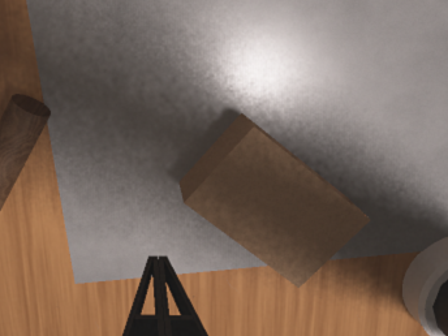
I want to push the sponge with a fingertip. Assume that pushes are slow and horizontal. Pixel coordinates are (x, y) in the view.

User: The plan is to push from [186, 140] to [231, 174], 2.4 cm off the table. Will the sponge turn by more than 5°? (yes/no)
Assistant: no
